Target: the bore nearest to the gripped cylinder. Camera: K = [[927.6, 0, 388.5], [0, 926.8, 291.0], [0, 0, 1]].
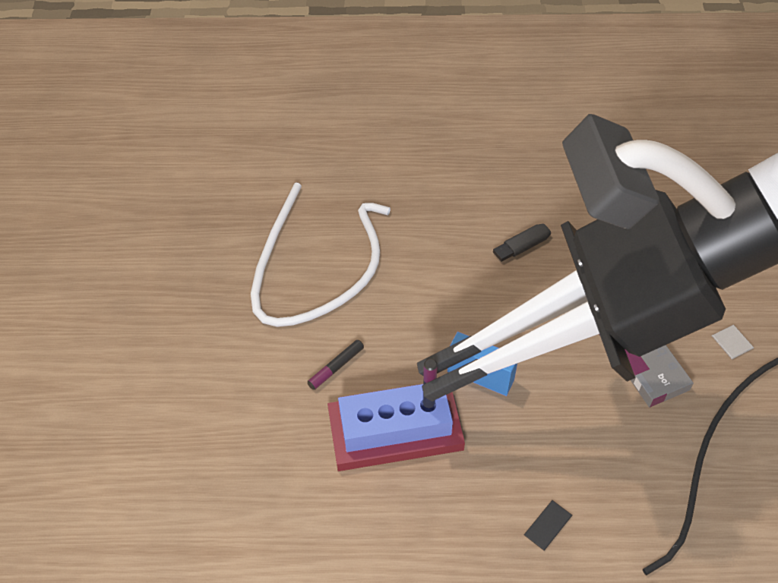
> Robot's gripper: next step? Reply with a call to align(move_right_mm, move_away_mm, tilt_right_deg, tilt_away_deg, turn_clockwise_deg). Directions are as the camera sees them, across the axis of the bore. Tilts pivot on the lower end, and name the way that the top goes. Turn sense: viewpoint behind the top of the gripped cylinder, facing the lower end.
align(-0.5, -0.6, 0, 0, 0)
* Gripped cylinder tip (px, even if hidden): (428, 403)
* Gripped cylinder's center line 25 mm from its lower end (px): (429, 384)
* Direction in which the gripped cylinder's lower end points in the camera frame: [0.01, 0.59, 0.81]
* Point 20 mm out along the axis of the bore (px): (428, 390)
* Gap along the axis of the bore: 0.0019 m
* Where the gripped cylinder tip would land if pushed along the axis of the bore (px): (428, 404)
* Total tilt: 0°
